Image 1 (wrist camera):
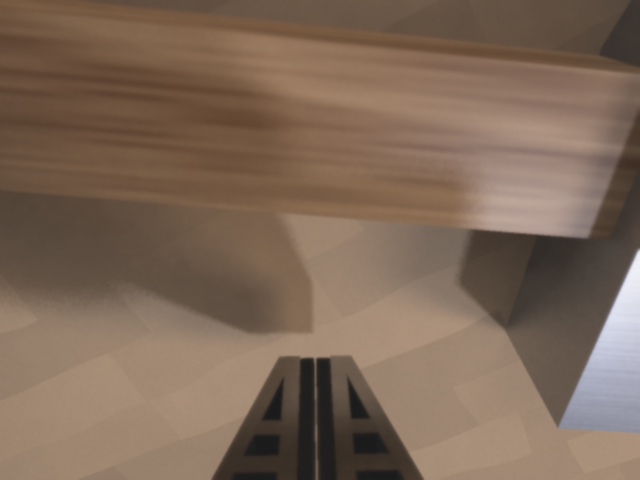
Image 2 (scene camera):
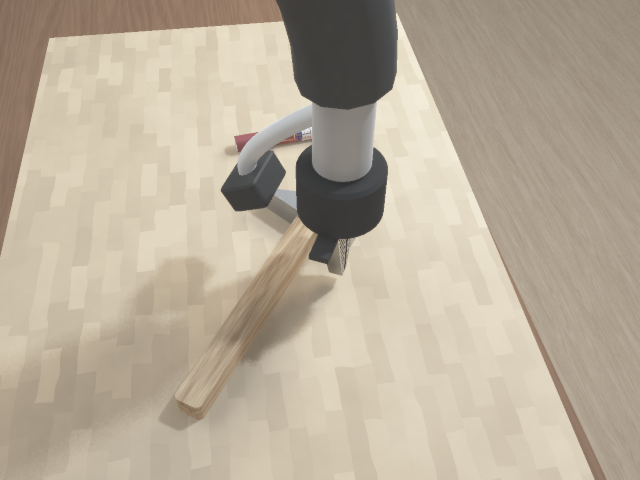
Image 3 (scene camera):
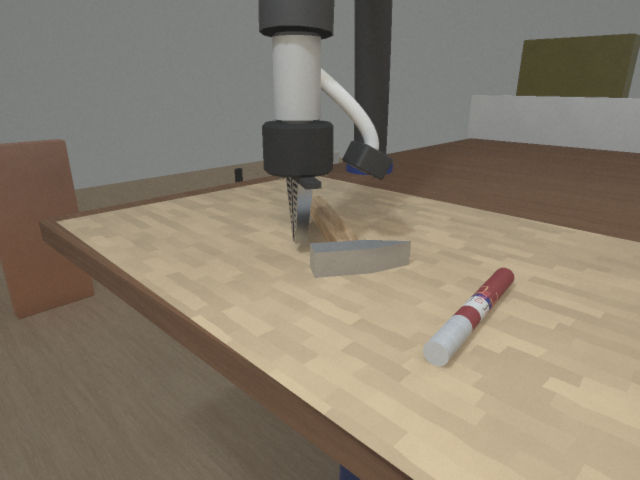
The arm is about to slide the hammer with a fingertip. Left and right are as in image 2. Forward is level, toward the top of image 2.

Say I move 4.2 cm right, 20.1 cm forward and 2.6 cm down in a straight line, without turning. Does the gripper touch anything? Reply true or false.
true
